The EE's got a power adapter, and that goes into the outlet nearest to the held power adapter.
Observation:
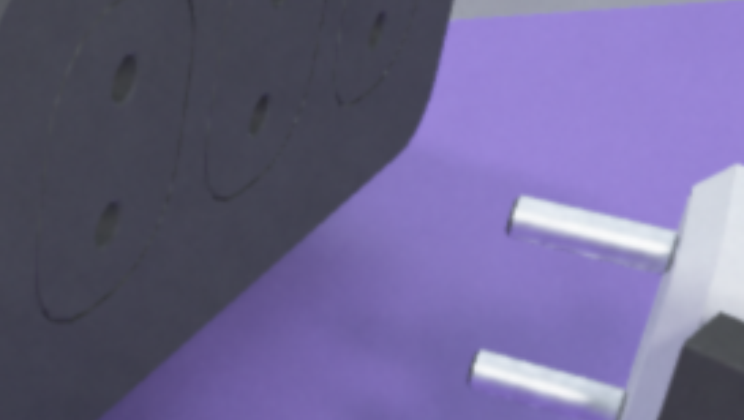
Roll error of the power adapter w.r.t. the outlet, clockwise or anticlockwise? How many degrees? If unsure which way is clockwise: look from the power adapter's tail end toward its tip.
2 degrees anticlockwise
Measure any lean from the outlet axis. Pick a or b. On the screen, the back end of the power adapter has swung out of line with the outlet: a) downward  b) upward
b
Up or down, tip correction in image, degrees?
Up 5°
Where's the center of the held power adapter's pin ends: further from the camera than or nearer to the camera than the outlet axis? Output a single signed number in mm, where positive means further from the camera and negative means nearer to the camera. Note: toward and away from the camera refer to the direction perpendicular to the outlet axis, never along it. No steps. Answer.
4
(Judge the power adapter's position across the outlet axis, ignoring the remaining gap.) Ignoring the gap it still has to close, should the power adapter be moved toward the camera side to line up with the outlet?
Yes
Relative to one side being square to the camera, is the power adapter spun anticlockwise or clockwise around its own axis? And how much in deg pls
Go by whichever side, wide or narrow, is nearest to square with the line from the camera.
31 degrees anticlockwise
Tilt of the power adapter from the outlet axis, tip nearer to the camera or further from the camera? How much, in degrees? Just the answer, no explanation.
8 degrees nearer
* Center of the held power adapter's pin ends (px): [489, 293]
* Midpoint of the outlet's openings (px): [117, 154]
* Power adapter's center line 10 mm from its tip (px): [593, 320]
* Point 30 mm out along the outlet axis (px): [363, 238]
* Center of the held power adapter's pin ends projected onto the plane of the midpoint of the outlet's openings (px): [126, 168]
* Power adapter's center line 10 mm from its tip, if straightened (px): [589, 328]
